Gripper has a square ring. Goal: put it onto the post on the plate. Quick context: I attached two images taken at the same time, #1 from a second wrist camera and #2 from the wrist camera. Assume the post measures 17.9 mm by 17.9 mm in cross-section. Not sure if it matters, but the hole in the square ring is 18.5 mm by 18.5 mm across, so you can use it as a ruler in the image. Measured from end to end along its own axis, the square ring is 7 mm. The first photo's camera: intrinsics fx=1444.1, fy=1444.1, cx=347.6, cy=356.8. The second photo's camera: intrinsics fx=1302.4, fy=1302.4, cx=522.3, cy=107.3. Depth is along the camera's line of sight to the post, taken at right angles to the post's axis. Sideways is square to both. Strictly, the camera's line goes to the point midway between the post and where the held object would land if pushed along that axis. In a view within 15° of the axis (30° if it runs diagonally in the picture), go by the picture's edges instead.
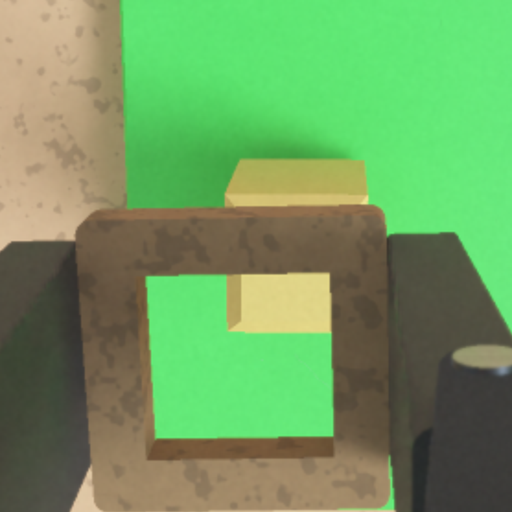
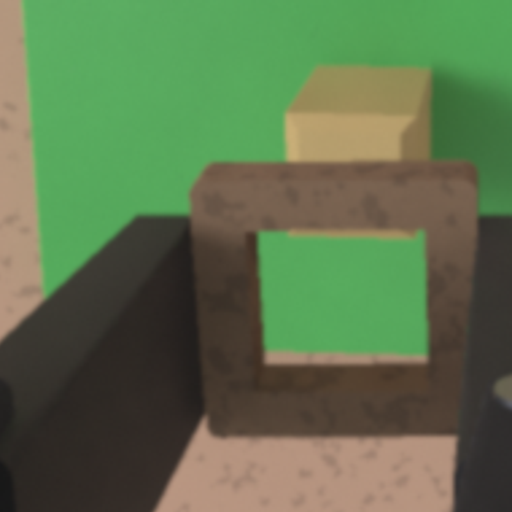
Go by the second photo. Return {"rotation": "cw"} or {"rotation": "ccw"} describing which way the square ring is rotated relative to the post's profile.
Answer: {"rotation": "ccw"}

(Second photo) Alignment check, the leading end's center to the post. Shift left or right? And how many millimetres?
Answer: left, 4.1 mm

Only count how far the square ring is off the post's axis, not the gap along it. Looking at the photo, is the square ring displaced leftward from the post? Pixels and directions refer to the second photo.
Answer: No

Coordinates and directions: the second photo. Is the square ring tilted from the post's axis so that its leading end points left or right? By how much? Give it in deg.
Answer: left, 1°

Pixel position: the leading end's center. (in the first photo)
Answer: [241, 350]

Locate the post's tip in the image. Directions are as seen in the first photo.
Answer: [296, 267]

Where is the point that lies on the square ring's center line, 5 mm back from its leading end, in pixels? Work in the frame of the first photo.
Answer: [237, 363]

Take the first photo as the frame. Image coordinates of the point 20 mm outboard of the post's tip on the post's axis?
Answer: [290, 307]

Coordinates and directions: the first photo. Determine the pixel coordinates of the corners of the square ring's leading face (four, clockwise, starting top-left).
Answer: [86, 208], [385, 203], [389, 485], [106, 489]

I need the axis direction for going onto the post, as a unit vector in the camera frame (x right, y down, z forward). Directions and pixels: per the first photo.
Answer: [0.00, -0.28, 0.96]

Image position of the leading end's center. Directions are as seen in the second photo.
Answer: [345, 287]

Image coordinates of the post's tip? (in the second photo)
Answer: [349, 180]

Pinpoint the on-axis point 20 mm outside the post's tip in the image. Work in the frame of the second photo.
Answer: [328, 231]

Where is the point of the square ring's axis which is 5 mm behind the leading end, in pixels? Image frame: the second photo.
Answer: [340, 306]

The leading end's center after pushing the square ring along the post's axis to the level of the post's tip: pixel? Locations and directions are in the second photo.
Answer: [381, 181]

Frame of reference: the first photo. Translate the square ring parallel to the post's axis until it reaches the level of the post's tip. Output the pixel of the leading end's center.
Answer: [261, 267]

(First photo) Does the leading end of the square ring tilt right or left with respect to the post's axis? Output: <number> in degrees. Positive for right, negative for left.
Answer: 1
